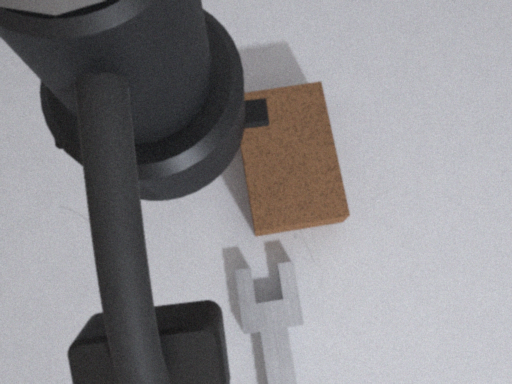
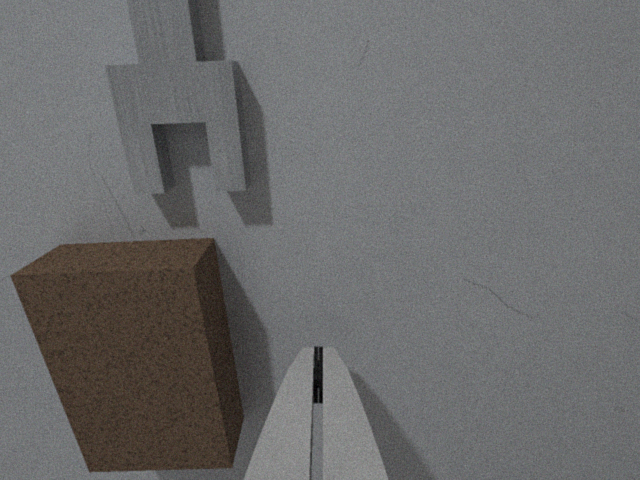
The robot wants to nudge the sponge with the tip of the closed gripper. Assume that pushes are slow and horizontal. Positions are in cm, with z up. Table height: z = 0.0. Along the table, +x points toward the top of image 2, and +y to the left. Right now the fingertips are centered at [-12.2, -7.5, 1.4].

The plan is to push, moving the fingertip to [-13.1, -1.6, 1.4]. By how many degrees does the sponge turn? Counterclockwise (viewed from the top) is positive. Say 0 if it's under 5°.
-6
